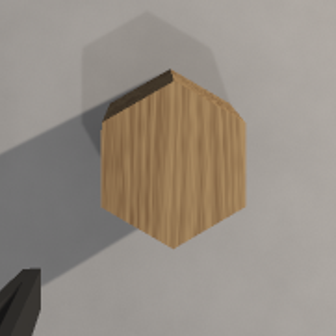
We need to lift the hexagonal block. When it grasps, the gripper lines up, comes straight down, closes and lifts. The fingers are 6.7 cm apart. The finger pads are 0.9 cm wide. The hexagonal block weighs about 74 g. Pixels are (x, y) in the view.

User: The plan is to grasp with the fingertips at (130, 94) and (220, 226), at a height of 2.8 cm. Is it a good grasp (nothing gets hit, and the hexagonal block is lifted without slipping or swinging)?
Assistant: Yes.
